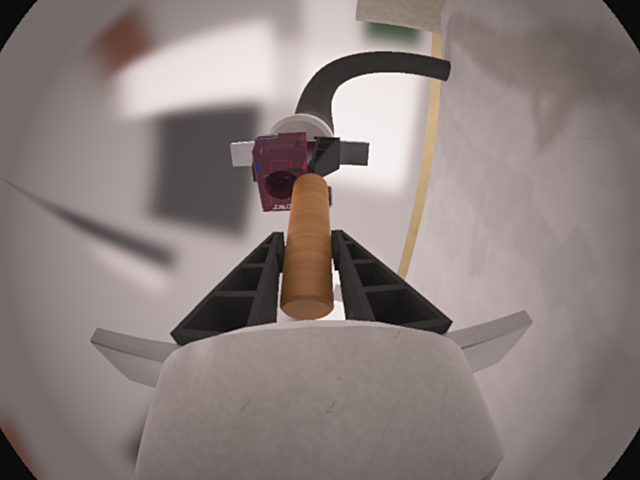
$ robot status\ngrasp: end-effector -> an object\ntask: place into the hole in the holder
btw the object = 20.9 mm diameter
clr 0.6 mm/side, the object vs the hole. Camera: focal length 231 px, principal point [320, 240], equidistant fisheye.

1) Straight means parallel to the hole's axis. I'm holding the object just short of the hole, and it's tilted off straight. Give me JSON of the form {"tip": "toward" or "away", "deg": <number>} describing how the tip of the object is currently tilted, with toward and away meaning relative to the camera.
{"tip": "away", "deg": 2}
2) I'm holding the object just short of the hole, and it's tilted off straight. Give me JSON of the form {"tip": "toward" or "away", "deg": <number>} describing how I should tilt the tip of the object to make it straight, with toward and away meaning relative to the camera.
{"tip": "toward", "deg": 2}
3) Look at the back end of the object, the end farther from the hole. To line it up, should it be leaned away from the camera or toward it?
Away
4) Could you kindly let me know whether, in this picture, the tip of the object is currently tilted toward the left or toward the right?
The tip is tilted toward the right.
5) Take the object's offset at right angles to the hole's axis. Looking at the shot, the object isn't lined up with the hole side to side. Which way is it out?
Right
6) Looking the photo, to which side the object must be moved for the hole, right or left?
Left
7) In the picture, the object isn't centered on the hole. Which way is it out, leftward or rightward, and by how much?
Rightward, 18 mm
